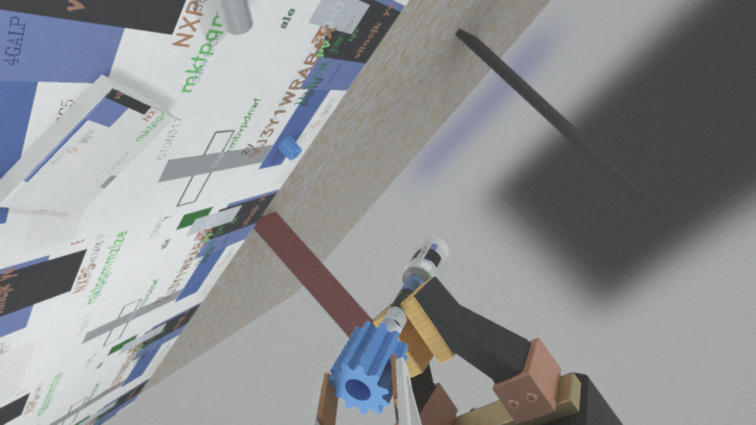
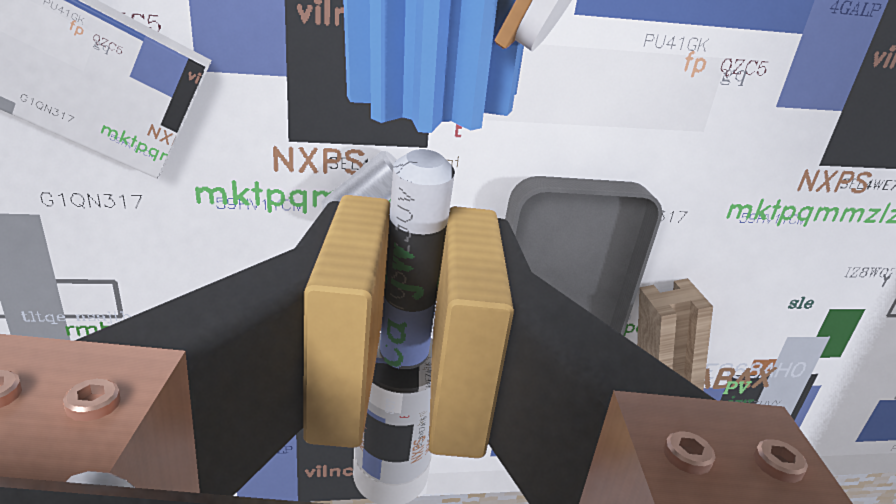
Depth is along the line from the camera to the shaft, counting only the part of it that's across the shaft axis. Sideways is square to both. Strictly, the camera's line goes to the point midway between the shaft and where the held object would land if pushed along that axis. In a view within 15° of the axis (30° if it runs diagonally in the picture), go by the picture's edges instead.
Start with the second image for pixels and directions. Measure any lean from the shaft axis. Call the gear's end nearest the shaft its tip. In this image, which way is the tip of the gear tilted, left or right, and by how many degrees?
Right, 3 degrees

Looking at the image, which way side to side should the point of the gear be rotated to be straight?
Left

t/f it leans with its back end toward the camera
true

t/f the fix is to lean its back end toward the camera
false
